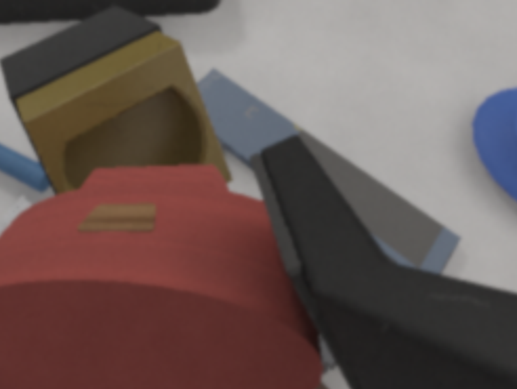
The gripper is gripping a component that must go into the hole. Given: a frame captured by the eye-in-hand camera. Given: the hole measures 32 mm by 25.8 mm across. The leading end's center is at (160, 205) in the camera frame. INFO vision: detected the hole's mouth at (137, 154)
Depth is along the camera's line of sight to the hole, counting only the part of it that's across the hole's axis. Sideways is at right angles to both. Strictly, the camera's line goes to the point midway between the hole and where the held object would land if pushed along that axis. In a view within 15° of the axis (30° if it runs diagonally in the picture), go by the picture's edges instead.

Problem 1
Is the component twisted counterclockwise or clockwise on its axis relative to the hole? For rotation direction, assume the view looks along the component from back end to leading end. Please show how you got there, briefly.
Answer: Across its leading end, its midline runs from (94, 206) to (230, 204)
Matched to the hole, that would run from (98, 221) to (226, 187)
So it's rolled about 14° clockwise
=> Clockwise
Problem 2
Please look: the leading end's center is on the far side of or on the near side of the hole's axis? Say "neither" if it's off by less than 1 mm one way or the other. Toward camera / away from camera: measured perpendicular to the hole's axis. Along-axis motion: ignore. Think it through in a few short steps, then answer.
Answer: Leading end at (160, 205), hole at (137, 154)
Gap along the axis ≈ 13.7 mm
Pushed straight in, it lands at (137, 174)
Its miss has a component of 15.8 px to the far side
Scale that way ≈ 4.08 px/mm
Offset = 15.8 / 4.08 = 3.9 mm
=> Far side
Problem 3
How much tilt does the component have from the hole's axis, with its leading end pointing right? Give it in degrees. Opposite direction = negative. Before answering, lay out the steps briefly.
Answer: Leading end at (160, 205)
30 mm back along its center line: (112, 322)
If it were straight, that would be at (238, 311)
The difference has a component of 109.1 px left
At about 7.83 px/mm, that's 109.1 / 7.83 = 13.9 mm
Its back end leans asin(13.9 / 30) = 28° that way, so its leading end points right
=> 28
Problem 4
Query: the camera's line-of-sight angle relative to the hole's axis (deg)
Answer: 29°
